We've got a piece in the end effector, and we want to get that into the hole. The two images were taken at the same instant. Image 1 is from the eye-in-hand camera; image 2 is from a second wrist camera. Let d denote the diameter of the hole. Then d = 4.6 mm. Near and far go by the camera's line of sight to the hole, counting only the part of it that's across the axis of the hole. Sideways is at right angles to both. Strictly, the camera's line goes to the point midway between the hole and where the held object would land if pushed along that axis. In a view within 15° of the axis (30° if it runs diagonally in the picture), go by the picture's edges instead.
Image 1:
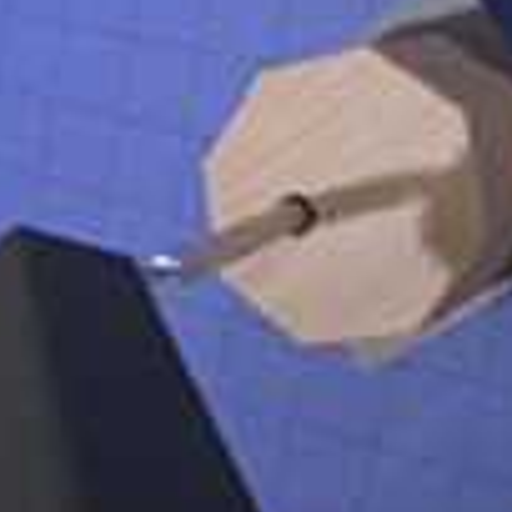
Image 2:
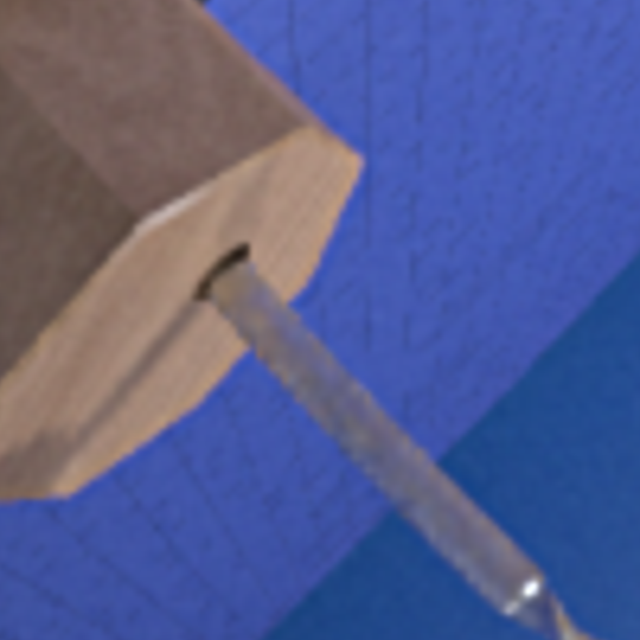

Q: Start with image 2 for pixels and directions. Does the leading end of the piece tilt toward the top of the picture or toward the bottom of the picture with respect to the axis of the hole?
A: Up
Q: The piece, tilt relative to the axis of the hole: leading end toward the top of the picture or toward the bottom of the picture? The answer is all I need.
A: Up
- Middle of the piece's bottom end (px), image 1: (293, 216)
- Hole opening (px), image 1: (294, 215)
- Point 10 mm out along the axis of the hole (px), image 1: (240, 232)
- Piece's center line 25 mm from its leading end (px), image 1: (160, 275)
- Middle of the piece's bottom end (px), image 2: (225, 276)
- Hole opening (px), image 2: (222, 272)
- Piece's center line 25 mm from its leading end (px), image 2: (532, 604)
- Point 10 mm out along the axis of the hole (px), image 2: (347, 394)
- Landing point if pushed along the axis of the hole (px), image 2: (222, 273)
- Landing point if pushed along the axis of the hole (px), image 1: (294, 215)
